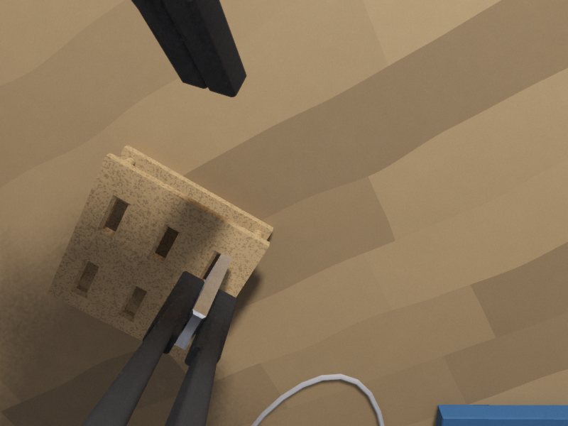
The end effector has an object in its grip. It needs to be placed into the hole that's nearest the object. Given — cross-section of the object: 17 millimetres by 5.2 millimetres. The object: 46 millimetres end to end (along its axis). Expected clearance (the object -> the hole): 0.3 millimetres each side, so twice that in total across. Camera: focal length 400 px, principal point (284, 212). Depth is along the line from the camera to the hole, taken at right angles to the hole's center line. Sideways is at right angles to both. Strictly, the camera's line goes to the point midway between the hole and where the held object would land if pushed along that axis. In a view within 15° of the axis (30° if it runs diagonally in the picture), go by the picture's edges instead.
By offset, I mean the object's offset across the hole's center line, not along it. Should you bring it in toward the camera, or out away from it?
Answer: Out away from it
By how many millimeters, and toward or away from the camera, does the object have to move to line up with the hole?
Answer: 5.9 mm away from the camera.
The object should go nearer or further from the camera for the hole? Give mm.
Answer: Further, 5.9 mm.
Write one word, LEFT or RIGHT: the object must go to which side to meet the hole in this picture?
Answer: LEFT
